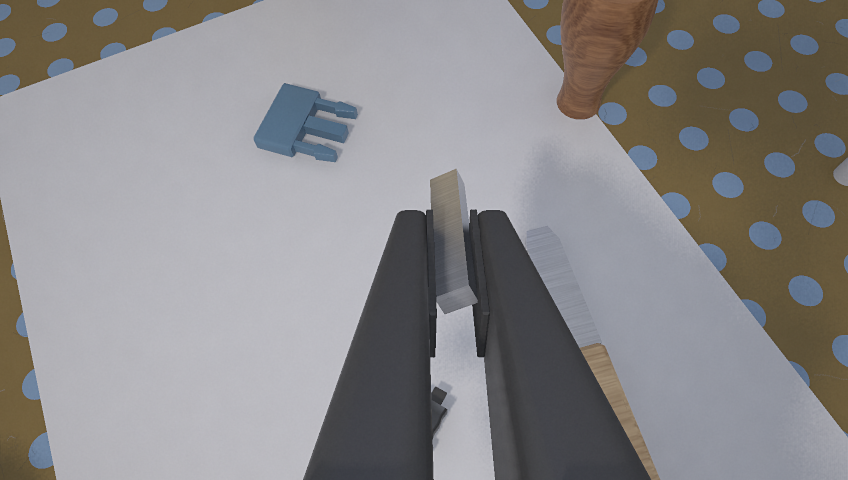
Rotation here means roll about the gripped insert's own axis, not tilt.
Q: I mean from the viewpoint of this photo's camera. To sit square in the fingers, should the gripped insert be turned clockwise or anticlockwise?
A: Clockwise

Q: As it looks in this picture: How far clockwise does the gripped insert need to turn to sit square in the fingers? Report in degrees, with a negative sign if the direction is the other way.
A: 26

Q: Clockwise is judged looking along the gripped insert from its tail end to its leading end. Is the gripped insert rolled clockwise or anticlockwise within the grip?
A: Anticlockwise

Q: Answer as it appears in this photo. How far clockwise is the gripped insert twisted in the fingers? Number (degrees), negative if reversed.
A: -26
